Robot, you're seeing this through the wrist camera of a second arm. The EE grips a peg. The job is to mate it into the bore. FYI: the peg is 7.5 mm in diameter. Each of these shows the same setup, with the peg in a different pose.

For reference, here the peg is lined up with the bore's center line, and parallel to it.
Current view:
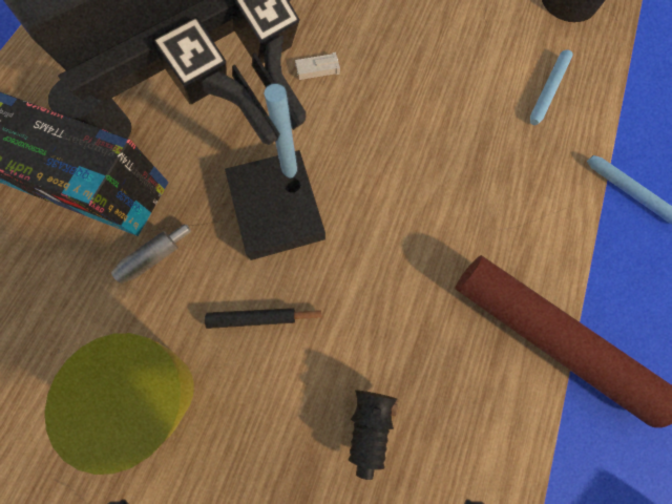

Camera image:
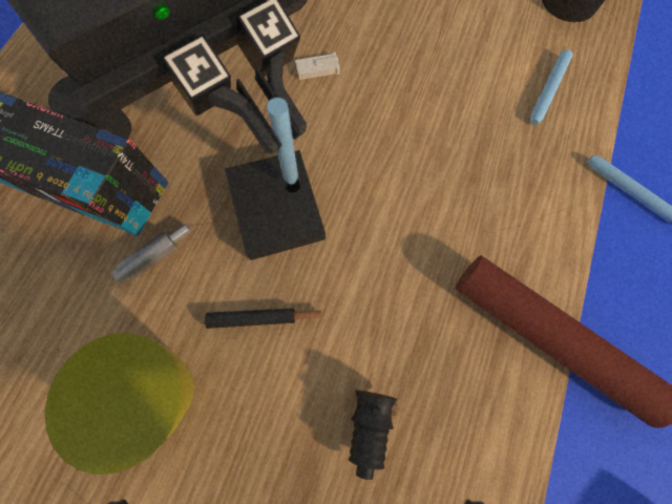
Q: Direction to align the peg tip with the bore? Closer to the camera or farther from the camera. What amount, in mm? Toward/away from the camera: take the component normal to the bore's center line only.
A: 0.2 mm closer
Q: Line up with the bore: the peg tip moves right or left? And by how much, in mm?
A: 0.1 mm right
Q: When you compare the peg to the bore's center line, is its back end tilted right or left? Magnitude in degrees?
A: 0°
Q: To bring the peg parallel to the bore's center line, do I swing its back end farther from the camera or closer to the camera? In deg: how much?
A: 0°
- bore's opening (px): [292, 185]
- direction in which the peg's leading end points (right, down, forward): [-0.03, 0.27, 0.96]

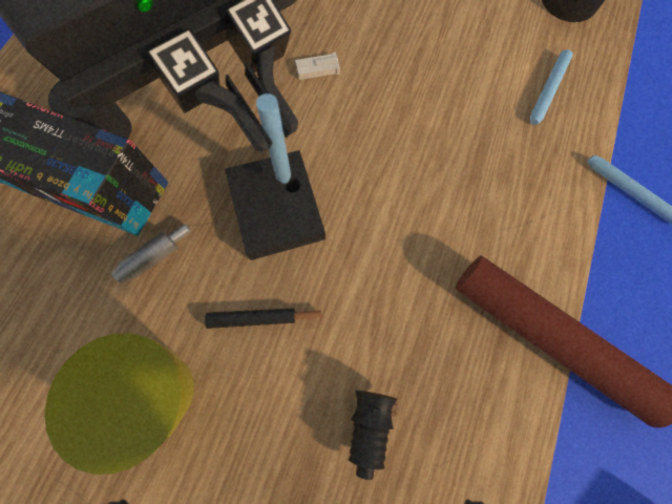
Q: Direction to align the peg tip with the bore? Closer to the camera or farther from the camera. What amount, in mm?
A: 0.8 mm farther
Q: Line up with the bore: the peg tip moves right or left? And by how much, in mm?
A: 3.5 mm right
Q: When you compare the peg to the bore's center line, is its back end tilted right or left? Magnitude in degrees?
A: 0°
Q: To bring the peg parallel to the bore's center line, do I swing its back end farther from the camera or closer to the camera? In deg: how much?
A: 0°
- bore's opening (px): [292, 185]
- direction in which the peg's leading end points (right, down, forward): [-0.03, 0.27, 0.96]

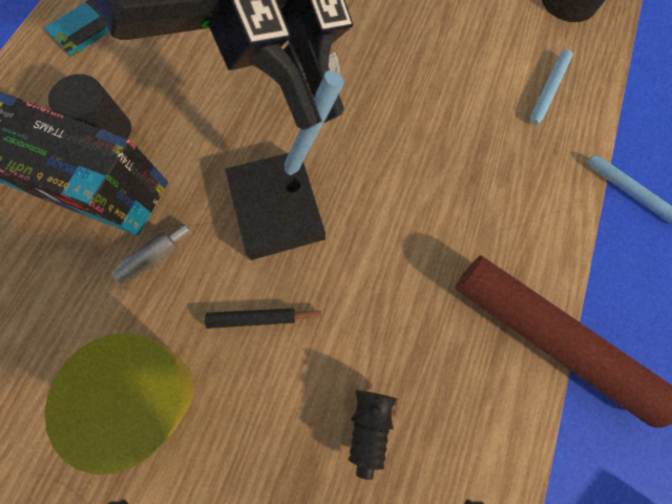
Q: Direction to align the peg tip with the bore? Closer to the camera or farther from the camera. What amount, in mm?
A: 0.2 mm closer
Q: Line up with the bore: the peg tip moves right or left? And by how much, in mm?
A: 0.1 mm right
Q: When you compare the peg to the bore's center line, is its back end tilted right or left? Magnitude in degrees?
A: 22° right
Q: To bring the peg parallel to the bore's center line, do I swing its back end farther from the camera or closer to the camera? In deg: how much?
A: 4° closer
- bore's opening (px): [292, 185]
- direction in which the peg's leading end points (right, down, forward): [-0.38, 0.38, 0.84]

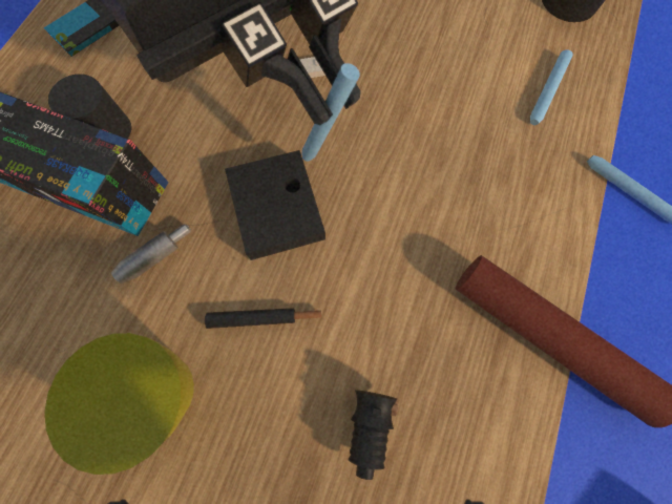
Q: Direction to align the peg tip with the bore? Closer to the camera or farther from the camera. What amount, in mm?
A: 8.9 mm closer
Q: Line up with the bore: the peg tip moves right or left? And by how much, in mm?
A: 9.2 mm left
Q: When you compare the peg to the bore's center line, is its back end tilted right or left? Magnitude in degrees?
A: 19° right
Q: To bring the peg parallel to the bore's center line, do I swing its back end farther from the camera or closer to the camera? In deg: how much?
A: 1° closer
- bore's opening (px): [292, 185]
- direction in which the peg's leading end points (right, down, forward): [-0.35, 0.32, 0.88]

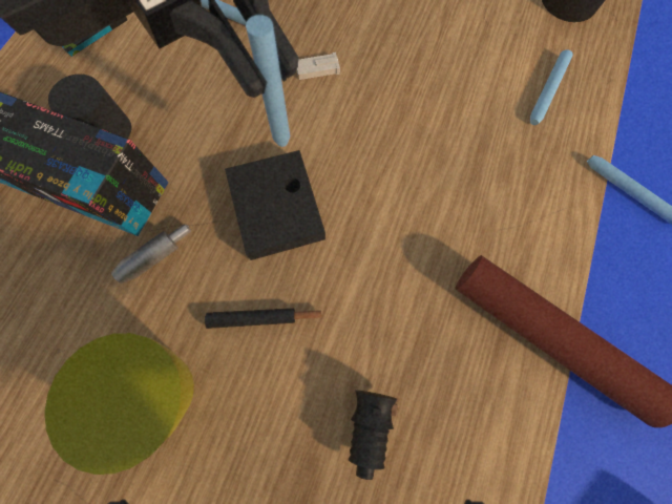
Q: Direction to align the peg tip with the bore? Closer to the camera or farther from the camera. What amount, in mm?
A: 1.9 mm closer
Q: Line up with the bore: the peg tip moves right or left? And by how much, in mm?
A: 0.8 mm right
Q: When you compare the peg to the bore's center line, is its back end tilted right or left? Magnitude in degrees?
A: 0°
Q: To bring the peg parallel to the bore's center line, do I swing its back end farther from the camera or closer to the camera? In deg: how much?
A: 0°
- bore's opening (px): [292, 185]
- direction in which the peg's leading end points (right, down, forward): [-0.03, 0.27, 0.96]

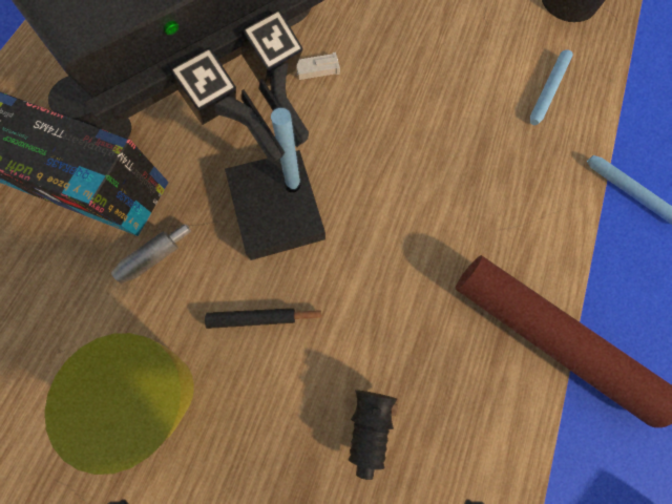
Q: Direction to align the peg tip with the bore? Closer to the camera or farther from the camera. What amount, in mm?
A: 0.1 mm closer
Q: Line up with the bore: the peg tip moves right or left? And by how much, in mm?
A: 0.4 mm left
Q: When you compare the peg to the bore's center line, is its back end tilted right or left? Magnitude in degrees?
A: 0°
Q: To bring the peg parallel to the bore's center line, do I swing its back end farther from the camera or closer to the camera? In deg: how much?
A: 0°
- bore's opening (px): [292, 185]
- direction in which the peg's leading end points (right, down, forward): [-0.03, 0.27, 0.96]

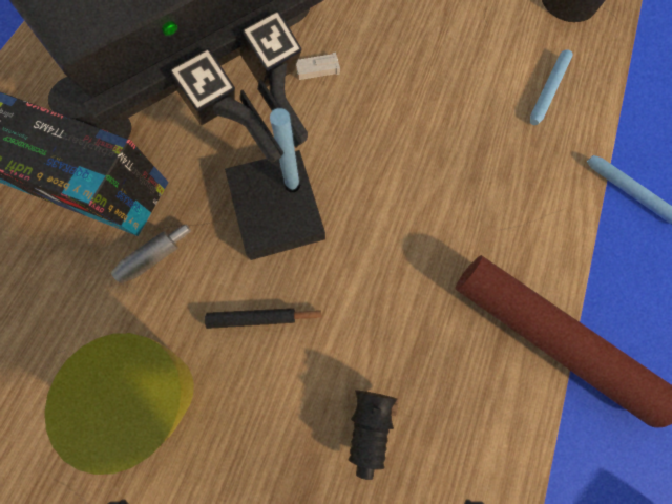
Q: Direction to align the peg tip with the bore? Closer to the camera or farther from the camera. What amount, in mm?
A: 0.1 mm farther
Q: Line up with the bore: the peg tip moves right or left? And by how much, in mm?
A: 0.0 mm
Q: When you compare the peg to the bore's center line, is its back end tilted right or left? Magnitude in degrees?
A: 0°
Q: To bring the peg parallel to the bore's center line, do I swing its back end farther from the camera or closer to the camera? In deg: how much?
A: 0°
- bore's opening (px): [292, 185]
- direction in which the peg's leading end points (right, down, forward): [-0.03, 0.27, 0.96]
